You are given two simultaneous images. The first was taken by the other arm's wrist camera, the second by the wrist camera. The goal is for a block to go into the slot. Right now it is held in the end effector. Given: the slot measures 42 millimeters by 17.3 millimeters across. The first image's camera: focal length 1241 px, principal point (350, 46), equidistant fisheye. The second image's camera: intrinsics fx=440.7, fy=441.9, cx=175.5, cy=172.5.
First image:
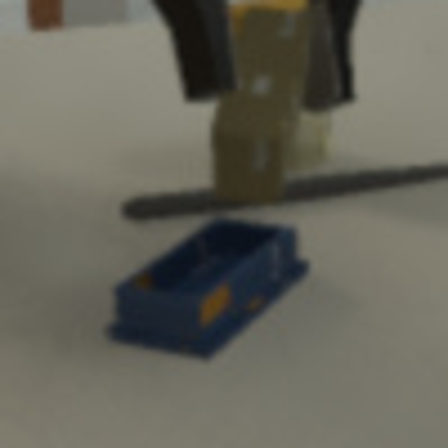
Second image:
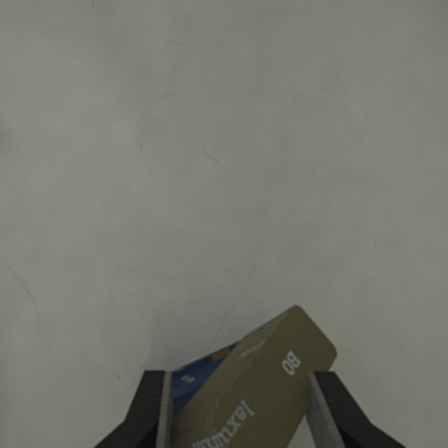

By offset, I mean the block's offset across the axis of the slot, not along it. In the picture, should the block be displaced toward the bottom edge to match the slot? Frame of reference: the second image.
Yes
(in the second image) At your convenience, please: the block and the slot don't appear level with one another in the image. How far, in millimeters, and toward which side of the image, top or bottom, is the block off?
Toward the top, 5.6 mm
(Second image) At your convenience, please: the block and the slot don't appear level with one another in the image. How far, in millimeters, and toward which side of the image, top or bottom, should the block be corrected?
Toward the bottom, 5.6 mm
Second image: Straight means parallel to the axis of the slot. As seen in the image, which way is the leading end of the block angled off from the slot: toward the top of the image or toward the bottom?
bottom
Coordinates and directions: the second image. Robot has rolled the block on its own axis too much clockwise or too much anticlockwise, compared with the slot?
anticlockwise
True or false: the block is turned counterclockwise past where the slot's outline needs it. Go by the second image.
True
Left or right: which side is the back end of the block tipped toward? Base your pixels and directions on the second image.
Right
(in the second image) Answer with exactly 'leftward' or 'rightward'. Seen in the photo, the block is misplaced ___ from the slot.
leftward
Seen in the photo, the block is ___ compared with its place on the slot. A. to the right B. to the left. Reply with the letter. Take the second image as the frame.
B
